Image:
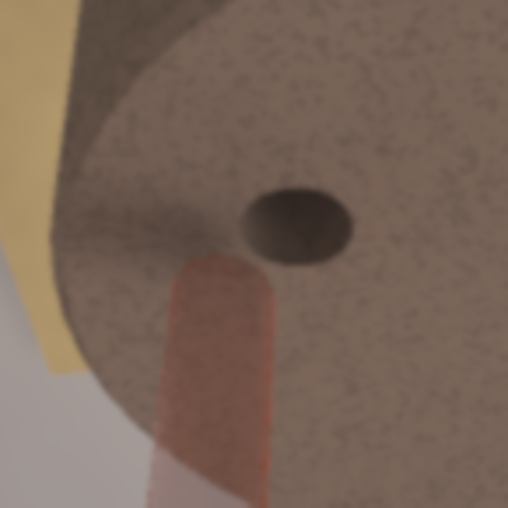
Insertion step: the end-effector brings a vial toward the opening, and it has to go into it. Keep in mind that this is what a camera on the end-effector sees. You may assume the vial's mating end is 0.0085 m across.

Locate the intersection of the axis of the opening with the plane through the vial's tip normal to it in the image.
(299, 266)
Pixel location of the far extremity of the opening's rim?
(297, 266)
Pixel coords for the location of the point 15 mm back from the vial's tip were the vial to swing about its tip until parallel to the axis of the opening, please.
(226, 467)
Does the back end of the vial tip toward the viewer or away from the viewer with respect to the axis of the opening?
toward
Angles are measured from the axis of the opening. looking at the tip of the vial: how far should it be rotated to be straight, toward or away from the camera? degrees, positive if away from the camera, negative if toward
-2°
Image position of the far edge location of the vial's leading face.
(226, 319)
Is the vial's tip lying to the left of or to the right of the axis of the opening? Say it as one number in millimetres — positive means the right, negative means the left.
-6.3
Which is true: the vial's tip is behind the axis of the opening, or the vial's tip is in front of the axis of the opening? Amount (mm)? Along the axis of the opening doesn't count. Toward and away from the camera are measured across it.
behind, 2.5 mm
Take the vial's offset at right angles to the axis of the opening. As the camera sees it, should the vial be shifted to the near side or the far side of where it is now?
the near side
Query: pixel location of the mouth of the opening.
(296, 227)
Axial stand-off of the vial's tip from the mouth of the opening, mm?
3.8 mm
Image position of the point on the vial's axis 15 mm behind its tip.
(210, 461)
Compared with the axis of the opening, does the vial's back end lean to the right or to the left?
left
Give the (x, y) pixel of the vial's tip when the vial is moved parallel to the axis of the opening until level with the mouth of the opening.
(224, 248)
